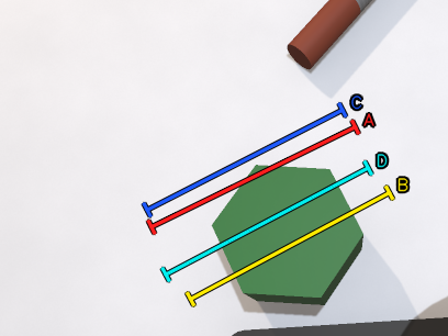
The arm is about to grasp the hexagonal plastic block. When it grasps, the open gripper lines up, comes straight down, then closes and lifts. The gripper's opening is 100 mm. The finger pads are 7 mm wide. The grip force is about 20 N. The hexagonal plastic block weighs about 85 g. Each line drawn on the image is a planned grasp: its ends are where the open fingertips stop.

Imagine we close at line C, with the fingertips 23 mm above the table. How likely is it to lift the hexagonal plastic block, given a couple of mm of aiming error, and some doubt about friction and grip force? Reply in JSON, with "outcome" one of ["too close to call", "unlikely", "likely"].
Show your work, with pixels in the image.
Open fingertips: (147, 209) and (342, 110)
Way in: clear.
Between the pads: nothing. They close 6 mm to the side of it.
Answer: {"outcome": "unlikely"}
